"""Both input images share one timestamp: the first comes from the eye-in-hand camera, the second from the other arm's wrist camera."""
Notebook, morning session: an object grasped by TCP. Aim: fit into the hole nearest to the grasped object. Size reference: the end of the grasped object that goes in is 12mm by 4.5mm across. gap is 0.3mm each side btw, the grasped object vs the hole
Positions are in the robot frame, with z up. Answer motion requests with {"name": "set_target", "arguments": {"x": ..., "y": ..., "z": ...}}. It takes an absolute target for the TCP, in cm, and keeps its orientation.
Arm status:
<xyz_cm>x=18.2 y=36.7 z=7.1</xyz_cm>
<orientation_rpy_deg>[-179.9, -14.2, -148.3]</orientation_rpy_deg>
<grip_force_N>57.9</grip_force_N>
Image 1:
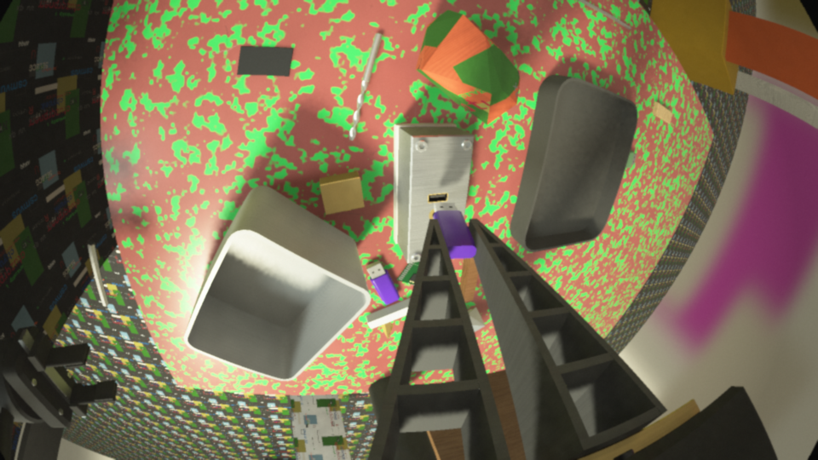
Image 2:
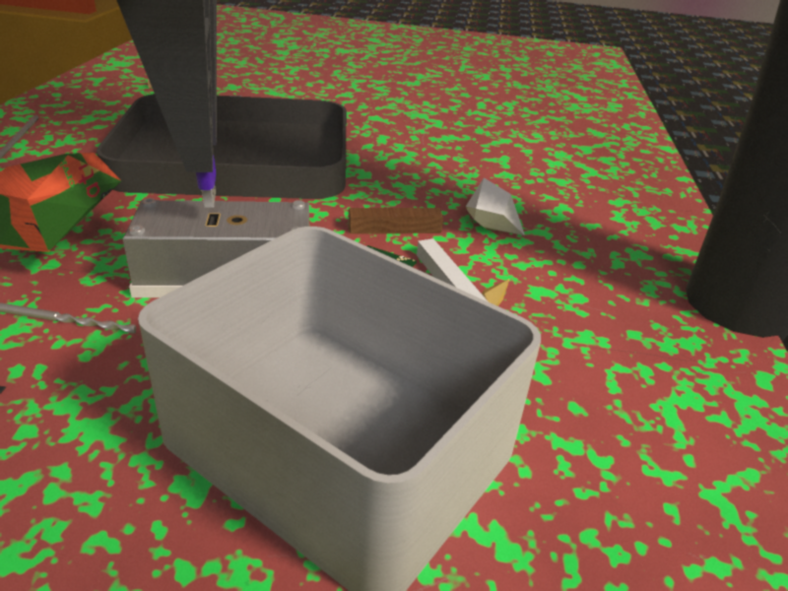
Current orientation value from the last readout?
[-179.9, -14.2, -148.3]
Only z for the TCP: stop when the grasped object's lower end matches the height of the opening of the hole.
{"name": "set_target", "arguments": {"x": 18.2, "y": 36.7, "z": 5.9}}
